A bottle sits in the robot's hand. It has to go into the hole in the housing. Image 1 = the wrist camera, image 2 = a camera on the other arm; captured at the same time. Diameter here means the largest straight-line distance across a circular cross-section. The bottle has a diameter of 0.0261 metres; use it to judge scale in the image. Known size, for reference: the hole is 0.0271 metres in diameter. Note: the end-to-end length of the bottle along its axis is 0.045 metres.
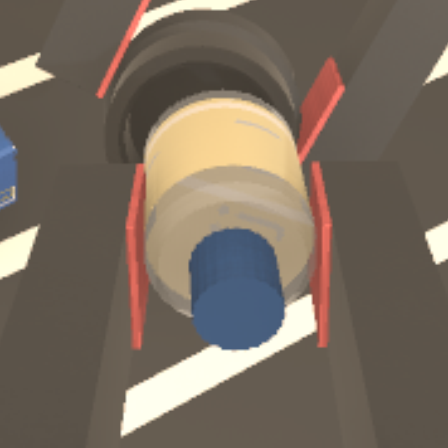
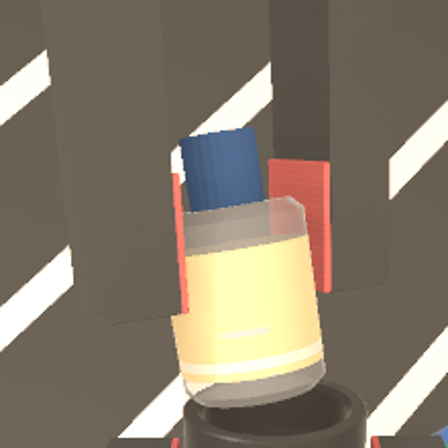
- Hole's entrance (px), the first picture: (200, 141)
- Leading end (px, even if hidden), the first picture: (219, 152)
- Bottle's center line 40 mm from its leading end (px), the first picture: (236, 292)
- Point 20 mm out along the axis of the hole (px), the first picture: (198, 183)
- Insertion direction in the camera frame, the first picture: [0.03, -0.38, 0.92]
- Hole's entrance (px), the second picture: (274, 405)
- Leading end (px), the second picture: (256, 390)
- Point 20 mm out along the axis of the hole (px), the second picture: (273, 300)
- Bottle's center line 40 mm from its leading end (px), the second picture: (221, 165)
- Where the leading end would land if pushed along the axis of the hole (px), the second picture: (256, 406)
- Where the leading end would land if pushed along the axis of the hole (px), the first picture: (219, 145)
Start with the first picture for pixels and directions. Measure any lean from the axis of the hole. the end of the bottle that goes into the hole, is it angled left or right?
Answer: left
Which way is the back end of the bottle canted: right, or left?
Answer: It's canted right.
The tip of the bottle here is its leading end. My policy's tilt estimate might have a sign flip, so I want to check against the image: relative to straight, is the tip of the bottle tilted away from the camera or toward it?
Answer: The tip is tilted toward the camera.
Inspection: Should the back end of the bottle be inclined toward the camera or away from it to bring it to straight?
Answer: The back end should be inclined 9.6° toward the camera.
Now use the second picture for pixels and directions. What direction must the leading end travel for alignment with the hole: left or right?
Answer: Right
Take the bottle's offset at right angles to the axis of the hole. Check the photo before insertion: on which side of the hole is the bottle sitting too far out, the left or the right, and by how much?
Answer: The left, 3 mm
